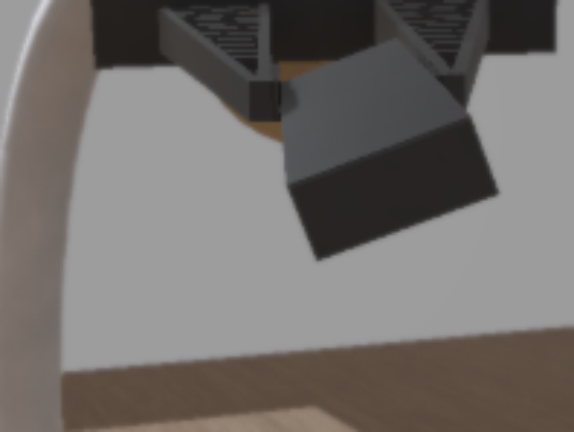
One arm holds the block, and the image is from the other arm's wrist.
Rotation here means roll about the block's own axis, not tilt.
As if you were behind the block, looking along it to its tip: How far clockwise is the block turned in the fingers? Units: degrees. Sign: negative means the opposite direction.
20
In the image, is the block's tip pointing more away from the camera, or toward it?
Toward
